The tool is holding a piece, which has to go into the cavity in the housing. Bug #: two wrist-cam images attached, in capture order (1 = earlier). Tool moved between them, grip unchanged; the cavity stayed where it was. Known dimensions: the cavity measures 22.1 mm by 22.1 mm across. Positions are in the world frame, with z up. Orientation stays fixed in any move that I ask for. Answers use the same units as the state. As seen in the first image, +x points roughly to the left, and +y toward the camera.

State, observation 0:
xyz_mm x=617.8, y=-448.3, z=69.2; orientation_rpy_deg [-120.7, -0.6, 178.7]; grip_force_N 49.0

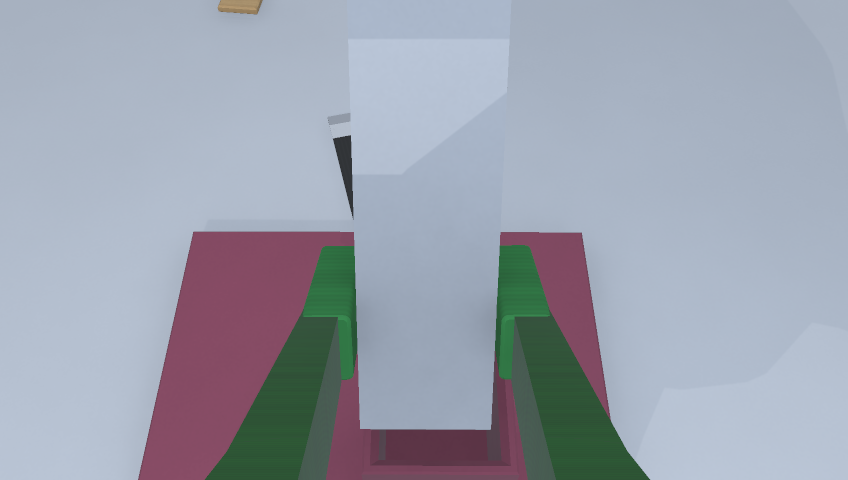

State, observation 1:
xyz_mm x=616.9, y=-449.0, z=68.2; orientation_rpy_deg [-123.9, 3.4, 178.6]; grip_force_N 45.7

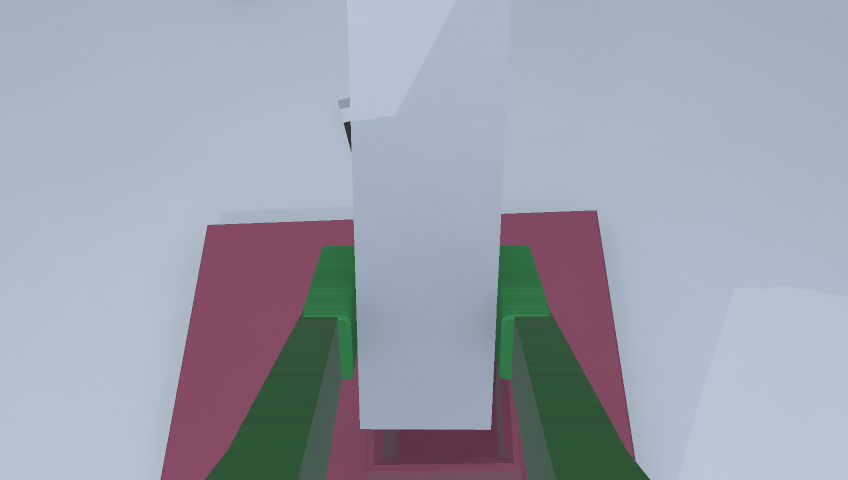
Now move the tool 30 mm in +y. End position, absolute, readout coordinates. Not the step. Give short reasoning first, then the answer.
Now at x=616.9, y=-449.0, z=68.2
Move by x=0.0, y=30.0, z=0.0
x: 616.9 + 0.0 = 616.9
y: -449.0 + 30.0 = -419.0
z: 68.2 + 0.0 = 68.2
Final answer: x=616.9, y=-419.0, z=68.2
